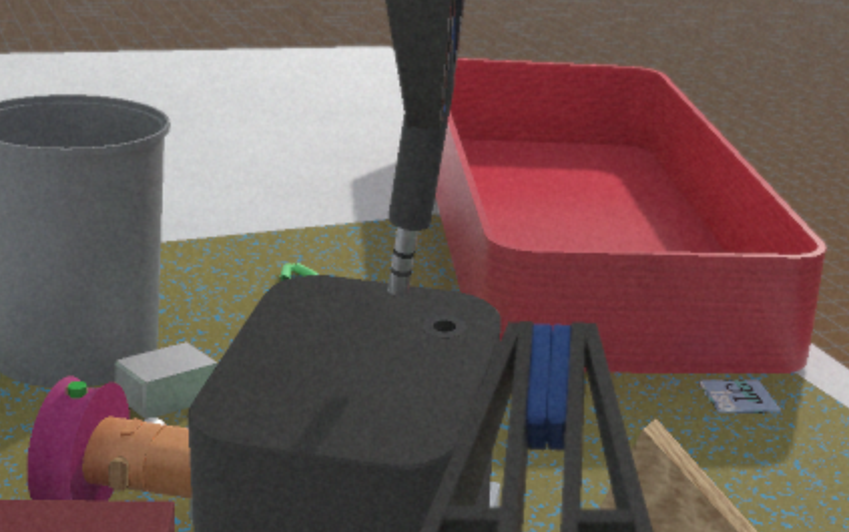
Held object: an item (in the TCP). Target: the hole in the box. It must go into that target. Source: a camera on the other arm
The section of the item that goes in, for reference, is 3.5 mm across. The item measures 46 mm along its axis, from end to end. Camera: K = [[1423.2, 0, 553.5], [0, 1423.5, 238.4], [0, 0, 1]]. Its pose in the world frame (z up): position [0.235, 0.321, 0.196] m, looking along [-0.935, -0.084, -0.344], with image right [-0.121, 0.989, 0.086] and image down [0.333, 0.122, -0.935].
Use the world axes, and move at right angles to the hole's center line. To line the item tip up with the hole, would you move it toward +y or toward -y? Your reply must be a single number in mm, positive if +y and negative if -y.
+7.6
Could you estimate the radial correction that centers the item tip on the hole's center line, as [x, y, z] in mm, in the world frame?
[-3.8, 7.6, 0.4]
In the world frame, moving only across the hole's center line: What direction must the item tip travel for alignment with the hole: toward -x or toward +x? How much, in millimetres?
-x, 3.8 mm
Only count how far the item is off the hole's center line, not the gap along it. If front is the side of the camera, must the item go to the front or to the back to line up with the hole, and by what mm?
To the back, 2.3 mm.
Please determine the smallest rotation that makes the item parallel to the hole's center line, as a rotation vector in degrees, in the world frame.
[7, 1, -1]
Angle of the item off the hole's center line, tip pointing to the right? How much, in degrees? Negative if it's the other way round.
-7
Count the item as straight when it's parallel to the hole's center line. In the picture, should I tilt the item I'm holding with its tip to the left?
No
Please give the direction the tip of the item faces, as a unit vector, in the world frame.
[-0.10, -0.12, -0.99]
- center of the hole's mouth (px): (444, 326)
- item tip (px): (397, 293)
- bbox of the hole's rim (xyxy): [432, 320, 455, 332]
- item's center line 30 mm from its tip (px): (423, 132)
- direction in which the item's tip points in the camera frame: [-0.19, 0.87, 0.45]
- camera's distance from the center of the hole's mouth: 24.8 cm
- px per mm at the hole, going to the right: 5.8
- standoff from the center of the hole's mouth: 7.5 mm
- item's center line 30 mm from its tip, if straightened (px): (401, 129)
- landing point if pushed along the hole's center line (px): (396, 331)
